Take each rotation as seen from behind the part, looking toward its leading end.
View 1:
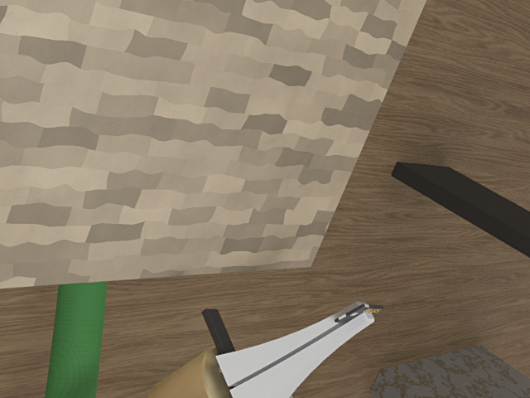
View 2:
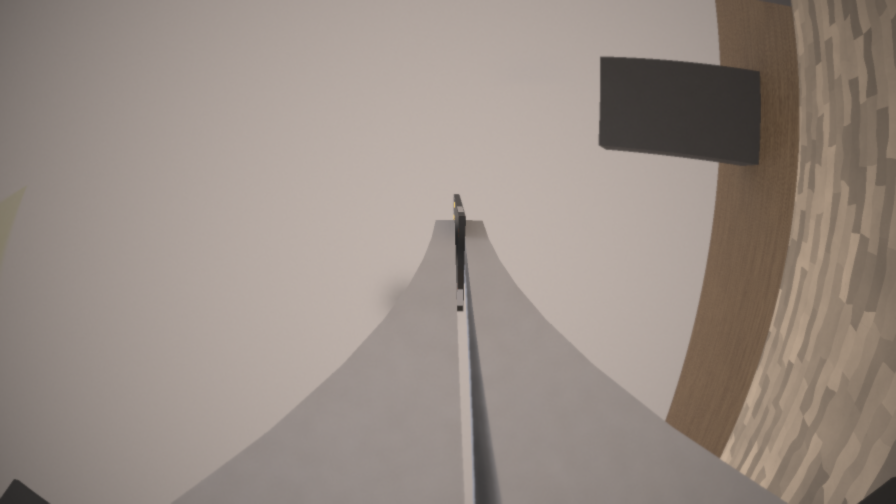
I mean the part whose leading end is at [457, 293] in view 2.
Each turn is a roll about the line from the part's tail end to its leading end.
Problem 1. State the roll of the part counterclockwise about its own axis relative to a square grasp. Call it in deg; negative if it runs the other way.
3
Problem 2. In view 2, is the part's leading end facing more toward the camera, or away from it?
away
